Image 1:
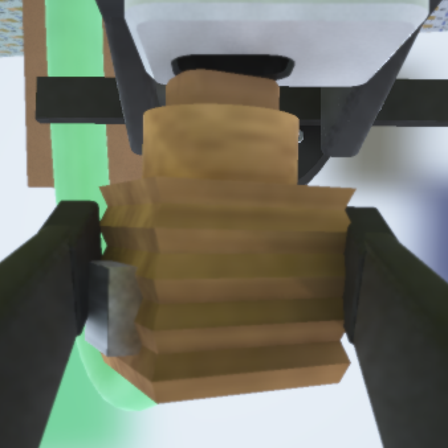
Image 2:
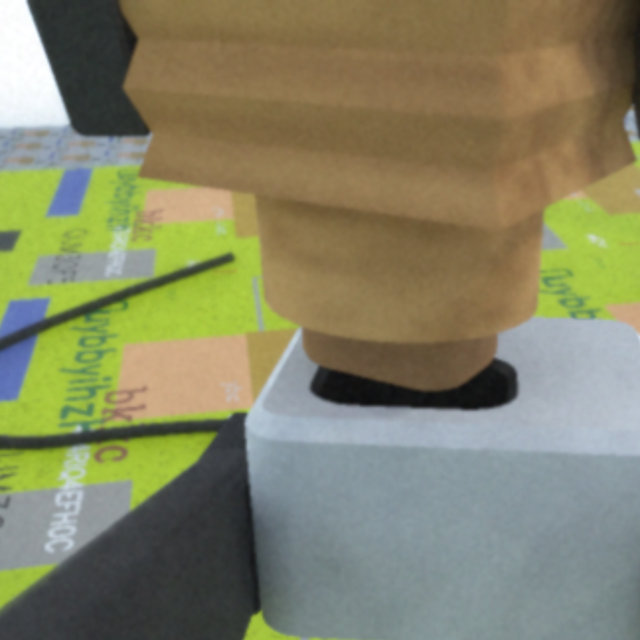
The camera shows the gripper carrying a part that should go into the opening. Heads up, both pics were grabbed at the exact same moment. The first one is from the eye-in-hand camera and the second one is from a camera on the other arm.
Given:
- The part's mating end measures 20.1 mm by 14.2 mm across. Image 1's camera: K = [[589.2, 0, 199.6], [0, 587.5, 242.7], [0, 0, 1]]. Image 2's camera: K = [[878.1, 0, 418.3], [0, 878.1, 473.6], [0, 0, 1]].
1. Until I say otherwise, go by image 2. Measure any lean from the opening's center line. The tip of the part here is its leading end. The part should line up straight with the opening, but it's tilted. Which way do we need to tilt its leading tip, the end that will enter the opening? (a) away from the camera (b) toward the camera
b
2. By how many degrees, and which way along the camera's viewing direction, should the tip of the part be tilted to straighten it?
2.0° toward the camera
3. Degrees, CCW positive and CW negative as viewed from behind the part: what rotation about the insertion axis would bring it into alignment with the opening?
26.7°
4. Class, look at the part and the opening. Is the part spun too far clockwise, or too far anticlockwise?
clockwise
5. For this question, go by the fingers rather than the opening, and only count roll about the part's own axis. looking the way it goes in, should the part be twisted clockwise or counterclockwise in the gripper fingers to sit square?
counterclockwise
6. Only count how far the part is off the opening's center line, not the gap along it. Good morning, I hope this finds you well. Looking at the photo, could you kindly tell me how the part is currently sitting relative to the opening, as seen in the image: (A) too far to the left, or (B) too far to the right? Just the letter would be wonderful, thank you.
A
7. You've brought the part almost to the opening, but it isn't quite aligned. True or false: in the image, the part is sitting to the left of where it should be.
True
